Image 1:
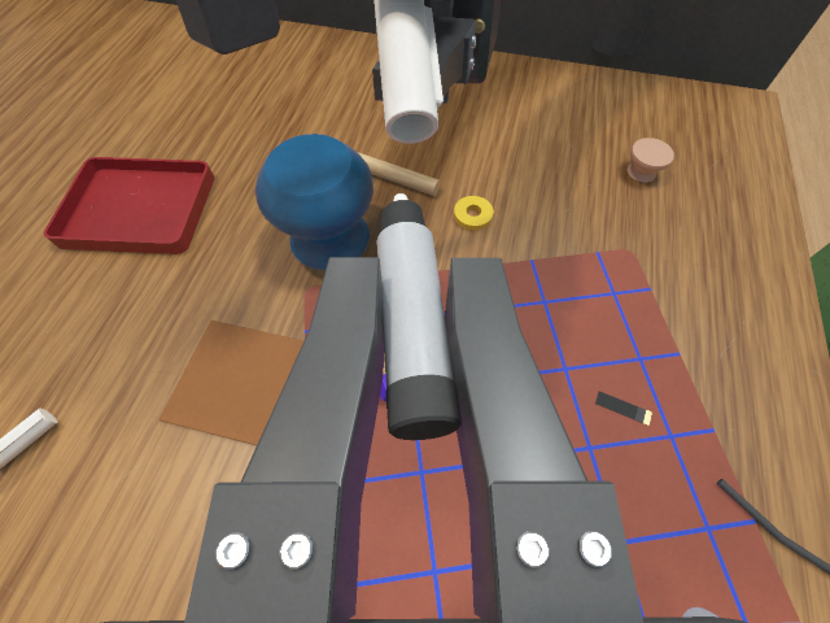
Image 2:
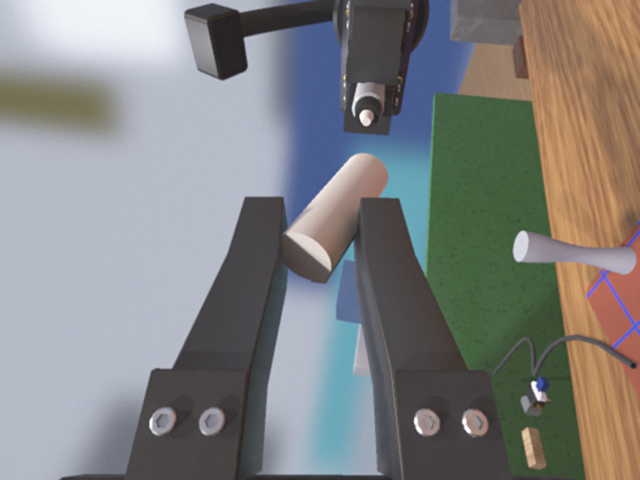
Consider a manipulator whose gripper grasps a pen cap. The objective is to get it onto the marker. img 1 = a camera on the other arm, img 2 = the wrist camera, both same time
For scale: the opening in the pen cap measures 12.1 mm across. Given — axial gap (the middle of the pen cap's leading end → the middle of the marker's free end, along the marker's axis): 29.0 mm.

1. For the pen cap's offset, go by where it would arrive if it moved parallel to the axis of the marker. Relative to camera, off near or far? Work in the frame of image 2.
Far
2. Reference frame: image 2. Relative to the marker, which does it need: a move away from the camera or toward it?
toward
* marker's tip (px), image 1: (400, 198)
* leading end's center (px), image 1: (412, 128)
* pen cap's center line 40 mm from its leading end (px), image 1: (400, 11)
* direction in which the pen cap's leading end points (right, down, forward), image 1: [0.10, 0.97, -0.22]
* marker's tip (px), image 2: (366, 121)
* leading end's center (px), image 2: (366, 174)
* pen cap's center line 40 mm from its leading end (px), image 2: (310, 248)
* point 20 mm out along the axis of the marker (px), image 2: (362, 145)
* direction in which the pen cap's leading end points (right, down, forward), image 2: [0.44, -0.60, 0.67]
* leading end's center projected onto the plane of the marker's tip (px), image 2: (370, 136)
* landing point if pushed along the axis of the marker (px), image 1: (423, 203)
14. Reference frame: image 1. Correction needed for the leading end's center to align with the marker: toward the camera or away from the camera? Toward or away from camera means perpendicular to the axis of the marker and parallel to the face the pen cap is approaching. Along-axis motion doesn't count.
toward
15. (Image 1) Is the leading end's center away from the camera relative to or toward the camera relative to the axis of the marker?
away
